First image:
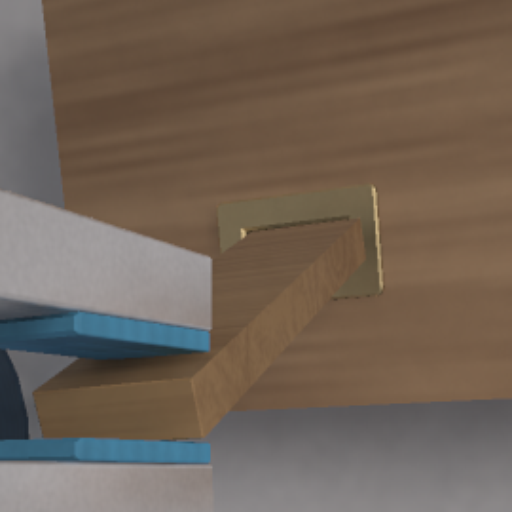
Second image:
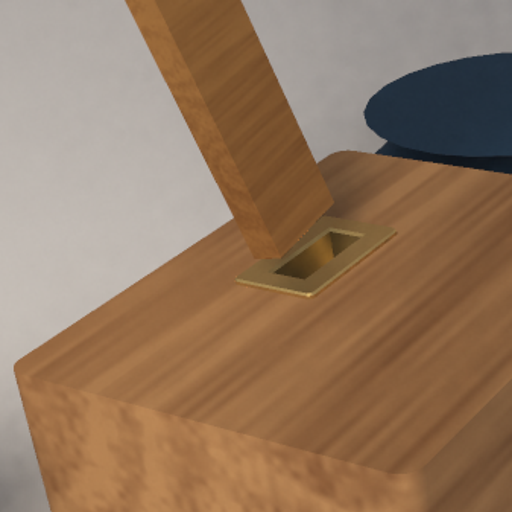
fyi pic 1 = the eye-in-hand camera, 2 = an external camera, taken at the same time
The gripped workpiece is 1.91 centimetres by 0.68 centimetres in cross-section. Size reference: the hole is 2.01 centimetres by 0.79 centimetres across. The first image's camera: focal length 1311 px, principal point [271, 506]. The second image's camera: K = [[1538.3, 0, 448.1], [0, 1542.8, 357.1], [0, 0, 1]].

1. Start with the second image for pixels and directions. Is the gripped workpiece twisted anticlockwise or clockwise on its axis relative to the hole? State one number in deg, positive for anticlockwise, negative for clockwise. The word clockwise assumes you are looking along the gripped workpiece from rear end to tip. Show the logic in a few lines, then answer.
Across its tip, its midline runs from [268, 259] to [321, 204]
Matched to the hole, that would run from [268, 259] to [321, 204]
So it's rolled about 0°
So: 0

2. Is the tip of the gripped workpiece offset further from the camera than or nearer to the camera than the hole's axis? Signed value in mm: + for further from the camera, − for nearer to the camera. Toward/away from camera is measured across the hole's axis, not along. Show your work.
The second image: tip at [295, 231], hole at [317, 252]
The first image: tip at [308, 244], hole at [296, 248]
Let g be the gap along the axis, d the offset away from the second image's camera, and s the offset to the right in the second image
s ≈ -3.6 mm
In the second image it looks 4.6 mm out along the axis: 0.9 g + 0.43 d = 4.6
In the first image it looks -0.5 mm across the axis (down is positive): 0.69 d - 0.73 s = -0.5
Solving: g = 7.3 mm, d = -4.5 mm
So: -4.5

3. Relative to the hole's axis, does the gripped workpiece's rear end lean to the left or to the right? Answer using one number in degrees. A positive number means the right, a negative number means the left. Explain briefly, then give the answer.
Tip at [295, 231]
30 mm back along its center line: [229, 94]
If it were straight, that would be at [273, 82]
The difference has a component of 44.9 px to the left
At about 5.49 px/mm, that's 44.9 / 5.49 = 8.2 mm
Its rear end leans asin(8.2 / 30) = 16° that way, so its tip points to the right
So: -16
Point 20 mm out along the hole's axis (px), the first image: [243, 248]
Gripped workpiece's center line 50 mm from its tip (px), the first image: [221, 322]
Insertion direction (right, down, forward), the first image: [0.45, -0.18, 0.88]
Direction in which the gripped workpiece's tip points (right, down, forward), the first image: [0.26, -0.39, 0.88]
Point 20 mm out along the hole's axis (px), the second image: [303, 158]
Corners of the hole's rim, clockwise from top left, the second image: [271, 271], [329, 228], [361, 234], [303, 277]
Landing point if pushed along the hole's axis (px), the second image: [300, 264]
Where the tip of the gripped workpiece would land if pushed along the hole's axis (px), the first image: [326, 244]

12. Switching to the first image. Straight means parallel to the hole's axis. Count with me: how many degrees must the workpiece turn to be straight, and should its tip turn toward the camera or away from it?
11 degrees, toward the camera.
